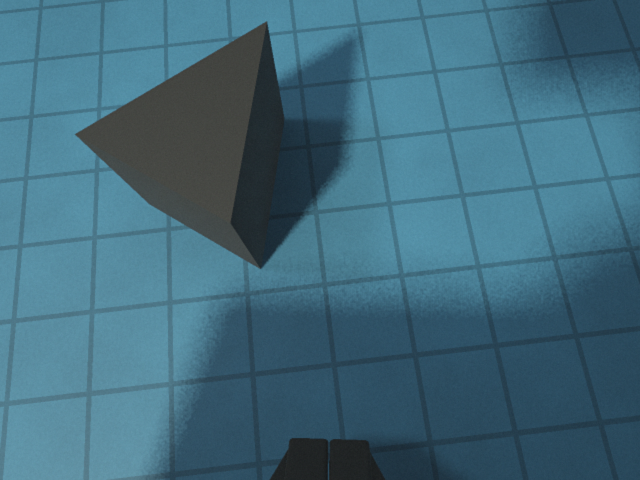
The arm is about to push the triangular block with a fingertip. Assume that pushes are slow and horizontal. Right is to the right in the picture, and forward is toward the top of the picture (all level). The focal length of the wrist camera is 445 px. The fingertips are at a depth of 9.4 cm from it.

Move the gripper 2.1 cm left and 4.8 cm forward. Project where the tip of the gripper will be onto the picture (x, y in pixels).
(243, 234)

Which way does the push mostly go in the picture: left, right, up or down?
up

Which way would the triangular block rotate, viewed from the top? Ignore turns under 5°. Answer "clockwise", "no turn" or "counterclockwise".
no turn
